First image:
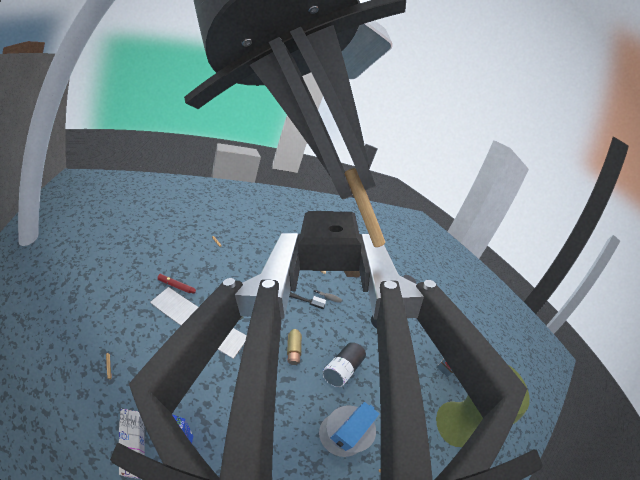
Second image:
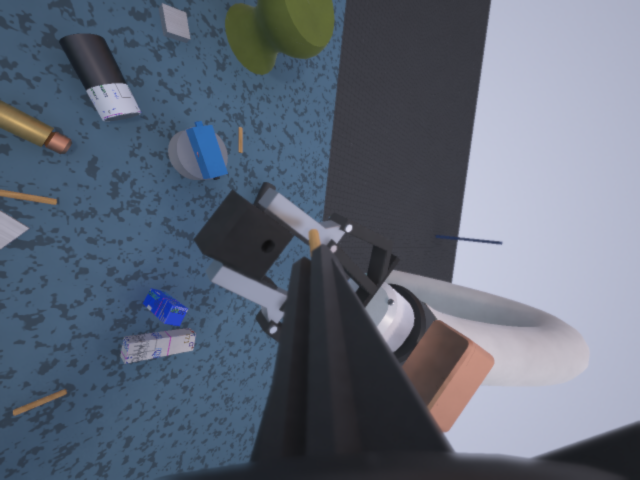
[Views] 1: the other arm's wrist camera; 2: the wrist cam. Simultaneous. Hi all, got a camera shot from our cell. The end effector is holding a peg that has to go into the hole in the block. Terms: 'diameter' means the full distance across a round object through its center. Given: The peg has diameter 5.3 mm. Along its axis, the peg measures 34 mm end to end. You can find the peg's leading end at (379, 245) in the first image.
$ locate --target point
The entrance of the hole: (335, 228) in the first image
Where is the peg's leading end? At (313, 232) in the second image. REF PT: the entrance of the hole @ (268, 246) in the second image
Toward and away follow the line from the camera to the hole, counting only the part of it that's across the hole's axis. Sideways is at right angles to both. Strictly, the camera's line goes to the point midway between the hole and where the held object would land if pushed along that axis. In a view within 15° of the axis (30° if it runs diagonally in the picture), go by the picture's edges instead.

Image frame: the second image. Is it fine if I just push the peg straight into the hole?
Not yet. Tilt the peg's back end 24° up in the image and 21° away from the camera, pivoting on its tip. Move the peg 19 mm down in the image and 16 mm toward the camera. Then push it straight in.
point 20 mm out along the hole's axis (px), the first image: (336, 188)
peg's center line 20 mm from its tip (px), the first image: (362, 200)
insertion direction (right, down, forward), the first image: [0.00, 0.86, 0.51]
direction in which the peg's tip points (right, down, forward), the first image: [0.38, 0.91, 0.13]
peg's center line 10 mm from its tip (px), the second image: (314, 242)
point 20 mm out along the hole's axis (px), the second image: (290, 267)
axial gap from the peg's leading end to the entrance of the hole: 1 mm
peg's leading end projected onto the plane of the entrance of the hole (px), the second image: (312, 231)
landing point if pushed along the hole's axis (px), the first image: (379, 247)
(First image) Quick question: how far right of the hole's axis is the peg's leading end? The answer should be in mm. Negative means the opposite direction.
20
